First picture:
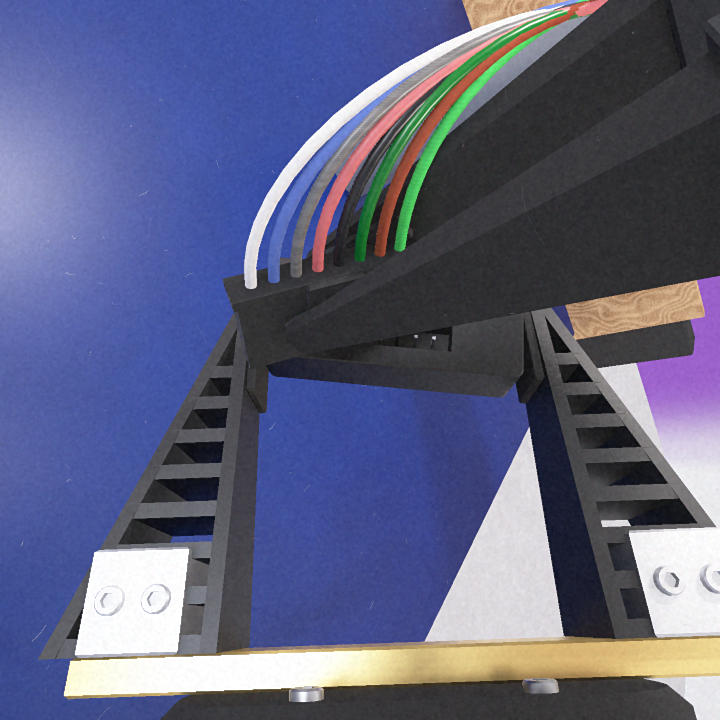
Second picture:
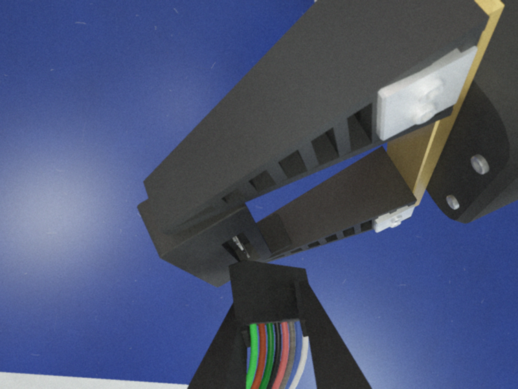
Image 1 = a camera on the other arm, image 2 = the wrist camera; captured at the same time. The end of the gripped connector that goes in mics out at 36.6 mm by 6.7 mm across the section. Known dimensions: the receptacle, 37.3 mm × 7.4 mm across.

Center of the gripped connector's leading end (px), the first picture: (330, 335)
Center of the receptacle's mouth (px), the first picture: (370, 329)
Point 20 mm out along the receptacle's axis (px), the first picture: (368, 287)
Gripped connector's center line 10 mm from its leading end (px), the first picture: (329, 300)
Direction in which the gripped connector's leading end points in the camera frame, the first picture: [-0.02, 0.65, 0.76]
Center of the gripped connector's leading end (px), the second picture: (270, 266)
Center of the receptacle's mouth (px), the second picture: (243, 252)
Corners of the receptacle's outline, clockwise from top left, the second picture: (220, 244), (242, 231), (260, 257), (244, 267)
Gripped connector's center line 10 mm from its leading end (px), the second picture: (275, 295)
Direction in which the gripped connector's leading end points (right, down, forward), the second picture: [-0.16, -0.90, 0.40]
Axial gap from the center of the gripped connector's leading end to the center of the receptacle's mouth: 7.3 mm
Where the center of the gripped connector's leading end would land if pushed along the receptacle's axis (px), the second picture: (260, 249)
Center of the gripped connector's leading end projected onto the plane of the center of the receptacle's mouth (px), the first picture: (333, 347)
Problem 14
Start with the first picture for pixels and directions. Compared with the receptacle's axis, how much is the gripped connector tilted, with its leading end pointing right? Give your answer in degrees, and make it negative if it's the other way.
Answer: -6
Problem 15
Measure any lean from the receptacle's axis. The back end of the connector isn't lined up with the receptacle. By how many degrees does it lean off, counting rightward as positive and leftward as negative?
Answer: +6°
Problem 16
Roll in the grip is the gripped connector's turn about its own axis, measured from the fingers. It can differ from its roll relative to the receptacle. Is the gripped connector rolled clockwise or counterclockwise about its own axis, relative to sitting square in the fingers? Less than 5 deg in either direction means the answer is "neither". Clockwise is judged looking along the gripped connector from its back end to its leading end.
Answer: Counterclockwise
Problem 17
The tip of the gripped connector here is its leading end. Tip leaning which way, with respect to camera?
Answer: Toward the camera.
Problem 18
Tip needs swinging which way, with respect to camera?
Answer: Away from the camera.
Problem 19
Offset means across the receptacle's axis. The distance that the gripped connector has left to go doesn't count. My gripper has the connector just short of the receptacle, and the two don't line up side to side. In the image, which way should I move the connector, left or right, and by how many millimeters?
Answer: Right, 9.0 mm
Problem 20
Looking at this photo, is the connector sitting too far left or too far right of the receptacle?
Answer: It's sitting too far left.
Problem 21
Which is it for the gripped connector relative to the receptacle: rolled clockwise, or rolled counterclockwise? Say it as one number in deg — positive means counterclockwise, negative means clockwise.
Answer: 29
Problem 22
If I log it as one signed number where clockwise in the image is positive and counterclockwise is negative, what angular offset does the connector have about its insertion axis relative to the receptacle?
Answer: -29°
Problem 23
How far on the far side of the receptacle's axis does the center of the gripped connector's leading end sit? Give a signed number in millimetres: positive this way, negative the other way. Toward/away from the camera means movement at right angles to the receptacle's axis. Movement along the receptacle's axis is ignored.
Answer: -3.3
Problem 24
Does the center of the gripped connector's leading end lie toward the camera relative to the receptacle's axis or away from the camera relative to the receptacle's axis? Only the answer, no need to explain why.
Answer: Toward
